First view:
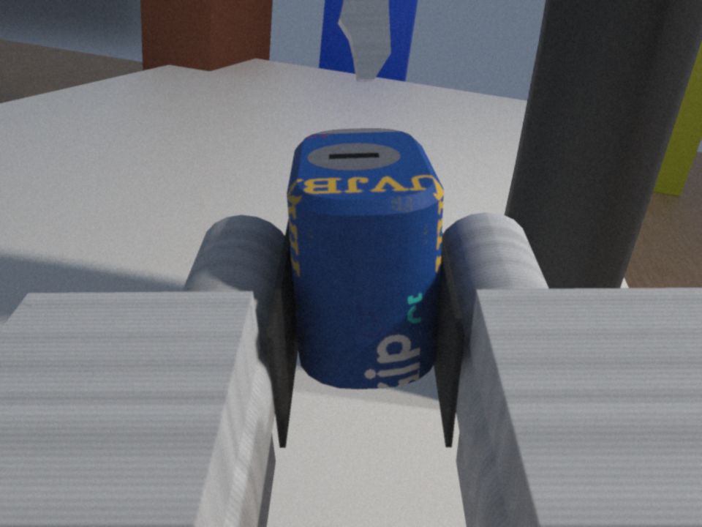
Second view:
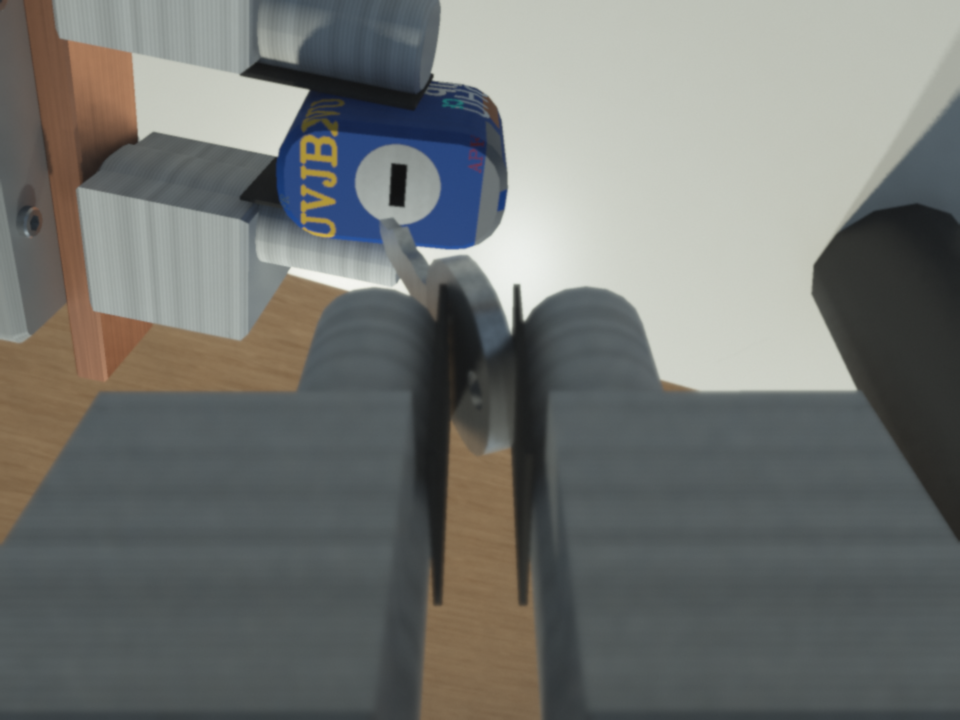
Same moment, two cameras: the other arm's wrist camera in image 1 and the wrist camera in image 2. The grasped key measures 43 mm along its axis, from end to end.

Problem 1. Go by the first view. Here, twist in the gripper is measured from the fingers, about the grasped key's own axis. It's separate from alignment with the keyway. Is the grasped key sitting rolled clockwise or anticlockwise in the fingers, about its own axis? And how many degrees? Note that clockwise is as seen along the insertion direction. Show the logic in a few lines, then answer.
Across its leading end, its midline runs from x=358, y=80 to x=373, y=80
Square in the fingers, that would run from x=358, y=80 to x=373, y=80
So it's rolled about 0°
=> 0 deg

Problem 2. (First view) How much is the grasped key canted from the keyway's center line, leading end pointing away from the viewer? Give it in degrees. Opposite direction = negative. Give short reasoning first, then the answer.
If it were straight, the grasped key would be seen about 80° from end-on
It's seen about 100° from end-on
Its tail end leans 100 - 80 = 20° away from the viewer, so its leading end points toward the viewer
=> -20

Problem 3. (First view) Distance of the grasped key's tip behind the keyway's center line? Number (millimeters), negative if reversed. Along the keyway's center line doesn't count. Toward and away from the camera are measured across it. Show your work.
The first view: leading end at x=365, y=80, keyway at x=353, y=156
The second view: leading end at x=386, y=224, keyway at x=398, y=185
Let g be the gap along the axis, d the offset away from the first view's camera, and s the offset to the right in the first view
s ≈ 1.7 mm
In the first view it looks 9.2 mm out along the axis: 0.96 g + 0.28 d = 9.2
In the second view it looks -0.6 mm across the axis (right is positive): 1.0 d + 0.06 s = -0.6
Solving: g = 9.8 mm, d = -0.7 mm
=> -0.7

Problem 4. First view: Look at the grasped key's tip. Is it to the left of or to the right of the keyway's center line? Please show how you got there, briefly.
Leading end at x=365, y=80, keyway at x=353, y=156
Gap along the axis ≈ 9.8 mm
Pushed straight in, it lands at x=366, y=157
Its miss has a component of 12.6 px to the right
Scale that way ≈ 7.59 px/mm
Offset = 12.6 / 7.59 = 1.7 mm
=> right

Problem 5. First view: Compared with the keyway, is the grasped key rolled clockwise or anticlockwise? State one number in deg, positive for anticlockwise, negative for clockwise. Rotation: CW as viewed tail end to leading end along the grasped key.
7

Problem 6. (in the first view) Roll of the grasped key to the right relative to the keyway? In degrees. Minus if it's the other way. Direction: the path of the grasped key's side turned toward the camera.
7

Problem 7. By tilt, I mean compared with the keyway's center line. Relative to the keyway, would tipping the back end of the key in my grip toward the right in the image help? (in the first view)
Yes
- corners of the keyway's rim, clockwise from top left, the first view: x=328, y=154, x=378, y=152, x=379, y=157, x=328, y=159
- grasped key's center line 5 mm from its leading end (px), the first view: x=363, y=38
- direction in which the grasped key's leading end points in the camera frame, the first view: [0.06, 0.99, 0.12]
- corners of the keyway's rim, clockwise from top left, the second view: x=391, y=162, x=407, y=164, x=404, y=207, x=388, y=206
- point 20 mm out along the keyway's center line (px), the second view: x=387, y=249
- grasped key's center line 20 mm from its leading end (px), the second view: x=431, y=296
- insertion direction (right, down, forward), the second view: [-0.01, -0.57, 0.82]
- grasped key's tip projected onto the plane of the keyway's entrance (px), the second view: x=391, y=195
